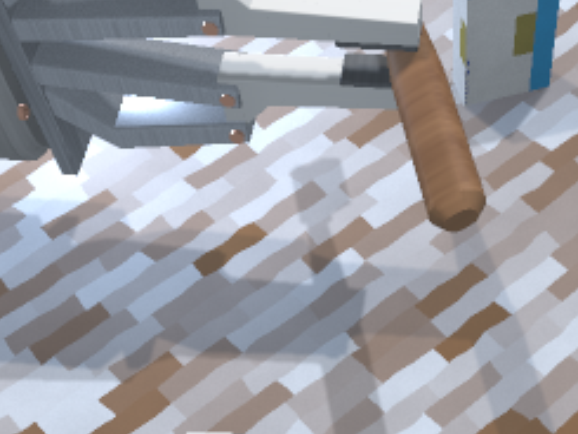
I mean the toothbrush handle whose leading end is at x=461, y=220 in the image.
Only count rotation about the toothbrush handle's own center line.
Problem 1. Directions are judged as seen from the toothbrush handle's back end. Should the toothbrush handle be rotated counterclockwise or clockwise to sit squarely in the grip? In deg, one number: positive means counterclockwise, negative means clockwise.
29.6
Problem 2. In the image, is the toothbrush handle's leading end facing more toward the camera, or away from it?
toward
